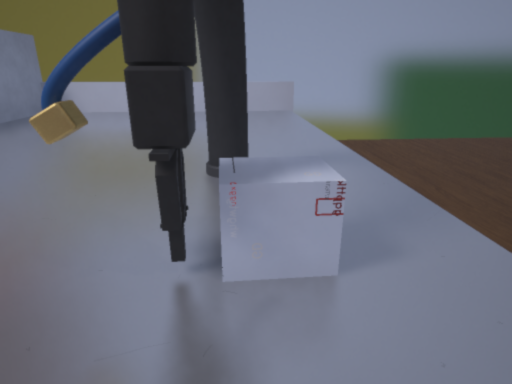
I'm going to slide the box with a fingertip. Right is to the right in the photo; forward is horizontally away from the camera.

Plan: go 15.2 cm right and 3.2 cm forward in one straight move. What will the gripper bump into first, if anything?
The box
